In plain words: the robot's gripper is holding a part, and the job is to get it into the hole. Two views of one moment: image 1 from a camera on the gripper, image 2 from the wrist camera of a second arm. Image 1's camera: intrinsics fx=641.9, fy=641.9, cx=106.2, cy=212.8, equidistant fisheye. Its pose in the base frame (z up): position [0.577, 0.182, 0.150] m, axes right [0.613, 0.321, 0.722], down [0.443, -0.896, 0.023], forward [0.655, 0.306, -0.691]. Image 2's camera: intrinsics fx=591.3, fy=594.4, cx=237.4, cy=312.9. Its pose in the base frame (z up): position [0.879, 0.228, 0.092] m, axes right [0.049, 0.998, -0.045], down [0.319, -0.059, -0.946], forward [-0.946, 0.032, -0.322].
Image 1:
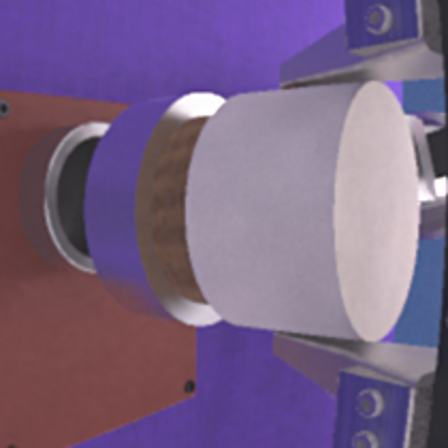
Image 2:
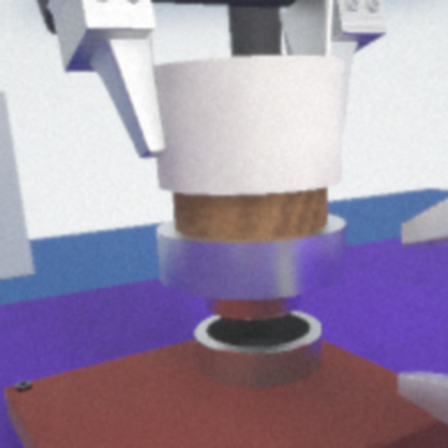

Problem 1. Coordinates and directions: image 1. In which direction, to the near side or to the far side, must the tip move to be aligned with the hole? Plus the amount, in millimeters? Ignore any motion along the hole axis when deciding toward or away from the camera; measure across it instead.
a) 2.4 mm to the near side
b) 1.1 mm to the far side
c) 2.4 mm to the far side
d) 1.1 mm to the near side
a
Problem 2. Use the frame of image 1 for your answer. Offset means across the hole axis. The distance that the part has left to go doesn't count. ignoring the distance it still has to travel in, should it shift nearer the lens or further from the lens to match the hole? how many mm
nearer the lens, 2.4 mm
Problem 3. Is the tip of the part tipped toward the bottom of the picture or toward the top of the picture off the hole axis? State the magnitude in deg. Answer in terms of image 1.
down, 1°
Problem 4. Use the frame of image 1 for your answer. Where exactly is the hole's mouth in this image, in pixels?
[102, 197]
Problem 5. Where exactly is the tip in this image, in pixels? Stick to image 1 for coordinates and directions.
[132, 208]
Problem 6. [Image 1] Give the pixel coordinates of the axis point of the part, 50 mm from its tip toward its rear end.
[296, 210]
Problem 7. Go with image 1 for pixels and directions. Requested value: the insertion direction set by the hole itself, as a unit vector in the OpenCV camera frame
[-0.72, -0.02, 0.69]
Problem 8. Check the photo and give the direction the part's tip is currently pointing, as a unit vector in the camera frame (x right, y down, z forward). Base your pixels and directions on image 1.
[-0.72, -0.01, 0.69]
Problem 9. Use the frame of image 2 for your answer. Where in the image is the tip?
[252, 304]
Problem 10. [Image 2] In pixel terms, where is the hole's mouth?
[258, 327]
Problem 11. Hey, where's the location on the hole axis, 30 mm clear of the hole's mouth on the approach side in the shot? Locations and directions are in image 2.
[255, 238]
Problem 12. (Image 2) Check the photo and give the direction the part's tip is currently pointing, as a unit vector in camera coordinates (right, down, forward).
[0.04, 0.95, 0.32]
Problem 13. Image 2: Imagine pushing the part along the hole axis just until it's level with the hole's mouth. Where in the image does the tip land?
[254, 331]
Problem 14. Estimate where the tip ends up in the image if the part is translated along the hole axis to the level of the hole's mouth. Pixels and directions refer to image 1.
[108, 208]
